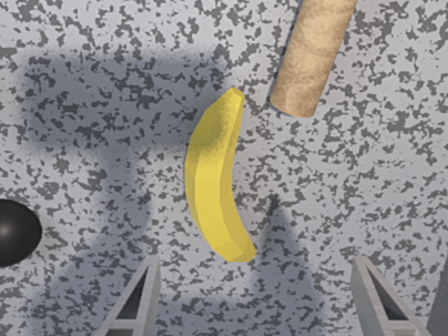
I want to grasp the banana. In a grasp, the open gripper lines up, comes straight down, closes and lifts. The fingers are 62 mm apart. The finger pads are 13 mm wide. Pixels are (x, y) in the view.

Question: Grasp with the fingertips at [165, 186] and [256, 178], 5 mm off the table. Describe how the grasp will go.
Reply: It's held firmly, and lifts cleanly.
